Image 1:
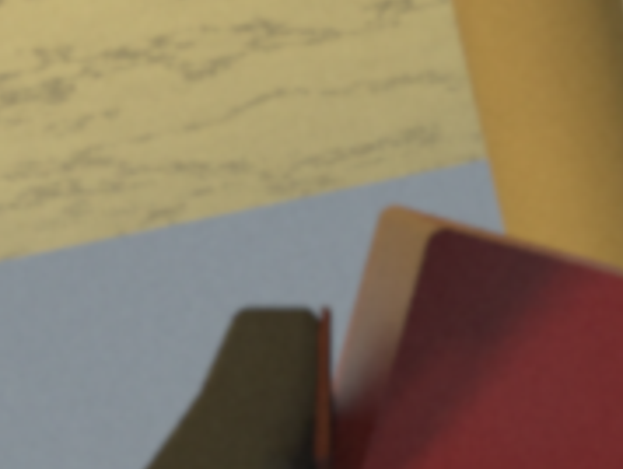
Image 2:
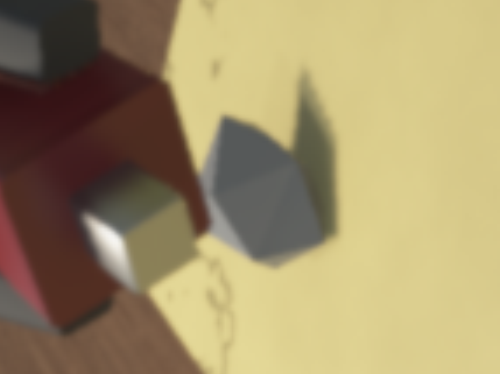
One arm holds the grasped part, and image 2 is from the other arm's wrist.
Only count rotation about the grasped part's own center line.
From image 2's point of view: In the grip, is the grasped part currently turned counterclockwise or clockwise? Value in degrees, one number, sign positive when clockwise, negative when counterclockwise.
-16
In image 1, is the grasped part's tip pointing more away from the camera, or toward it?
Away
